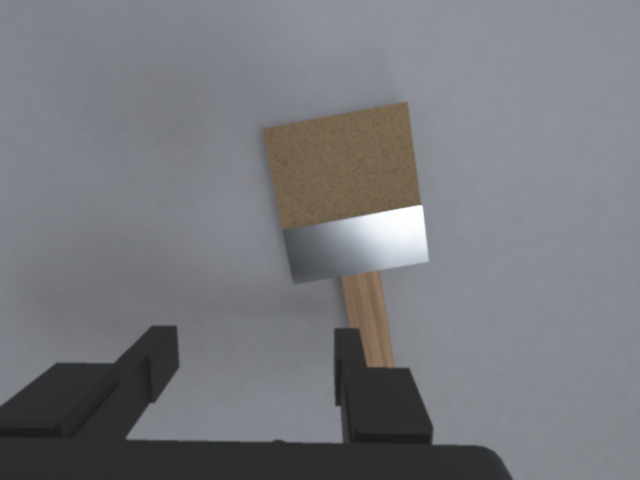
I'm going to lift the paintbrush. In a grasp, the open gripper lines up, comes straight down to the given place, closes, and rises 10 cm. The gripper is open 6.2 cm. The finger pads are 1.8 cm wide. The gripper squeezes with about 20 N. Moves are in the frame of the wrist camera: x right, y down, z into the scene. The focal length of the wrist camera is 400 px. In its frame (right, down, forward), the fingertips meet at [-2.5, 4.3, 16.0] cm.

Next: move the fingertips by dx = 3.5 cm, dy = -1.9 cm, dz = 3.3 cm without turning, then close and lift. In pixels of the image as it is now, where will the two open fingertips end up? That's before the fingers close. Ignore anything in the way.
[274, 288] and [403, 290]

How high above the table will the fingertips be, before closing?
0.6 cm

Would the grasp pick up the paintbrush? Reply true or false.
true

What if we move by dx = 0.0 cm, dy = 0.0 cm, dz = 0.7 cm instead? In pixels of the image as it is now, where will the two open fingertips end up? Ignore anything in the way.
[185, 341] and [333, 343]

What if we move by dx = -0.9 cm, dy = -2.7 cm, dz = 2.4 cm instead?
[178, 274] and [313, 276]
